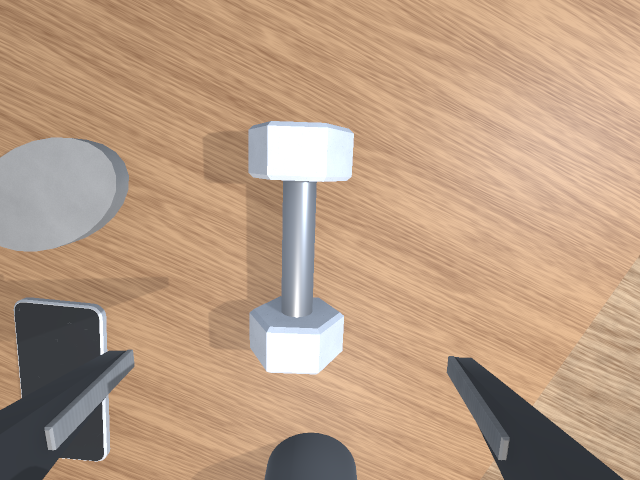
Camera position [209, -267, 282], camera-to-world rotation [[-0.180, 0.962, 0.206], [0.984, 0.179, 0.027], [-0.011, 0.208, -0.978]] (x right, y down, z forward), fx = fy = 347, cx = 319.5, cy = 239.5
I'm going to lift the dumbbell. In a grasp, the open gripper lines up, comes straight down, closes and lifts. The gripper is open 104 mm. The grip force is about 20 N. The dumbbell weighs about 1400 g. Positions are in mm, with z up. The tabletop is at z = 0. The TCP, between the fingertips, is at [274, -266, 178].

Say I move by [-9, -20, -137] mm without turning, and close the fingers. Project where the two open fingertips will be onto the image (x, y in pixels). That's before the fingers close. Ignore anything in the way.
[209, 237] and [355, 240]

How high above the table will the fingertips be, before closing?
40 mm

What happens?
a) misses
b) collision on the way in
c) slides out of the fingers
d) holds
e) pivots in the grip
c

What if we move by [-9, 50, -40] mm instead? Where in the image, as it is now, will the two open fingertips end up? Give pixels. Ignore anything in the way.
[296, 309] and [530, 314]

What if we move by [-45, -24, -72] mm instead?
[169, 194] and [373, 197]
